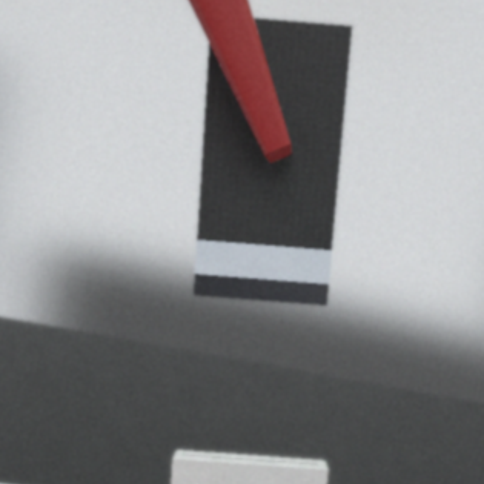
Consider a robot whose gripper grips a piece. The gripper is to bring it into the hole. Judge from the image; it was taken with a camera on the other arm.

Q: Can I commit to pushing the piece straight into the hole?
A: Yes. It's lined up and straight, so slide it straight in.

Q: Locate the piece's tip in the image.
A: (260, 300)

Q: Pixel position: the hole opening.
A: (250, 458)

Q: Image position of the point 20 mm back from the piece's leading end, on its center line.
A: (268, 188)

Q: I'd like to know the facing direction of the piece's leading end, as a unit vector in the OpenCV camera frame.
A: [-0.08, 0.98, 0.18]

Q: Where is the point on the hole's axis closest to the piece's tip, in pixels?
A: (262, 300)

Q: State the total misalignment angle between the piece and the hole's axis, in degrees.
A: 0
